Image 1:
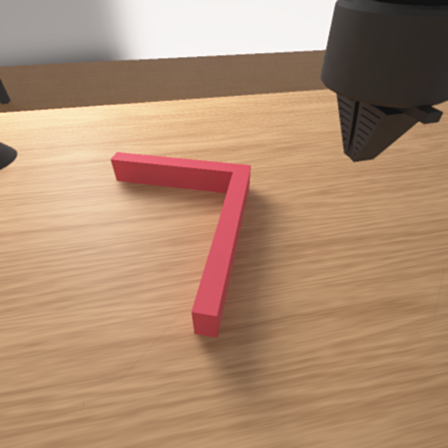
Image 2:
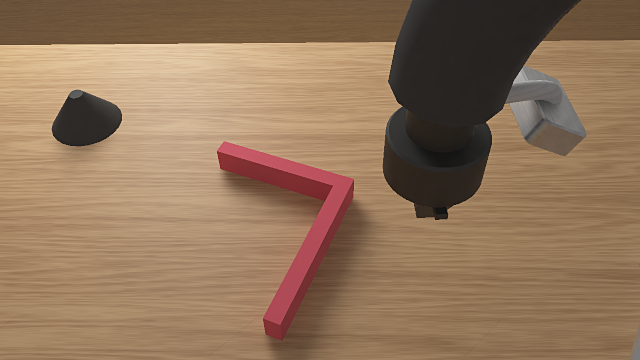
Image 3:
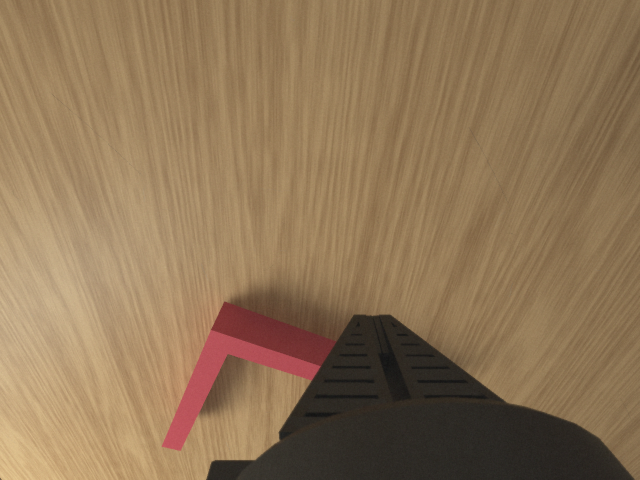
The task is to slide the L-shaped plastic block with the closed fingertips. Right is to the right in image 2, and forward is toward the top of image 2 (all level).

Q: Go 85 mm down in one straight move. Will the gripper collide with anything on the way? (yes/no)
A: yes
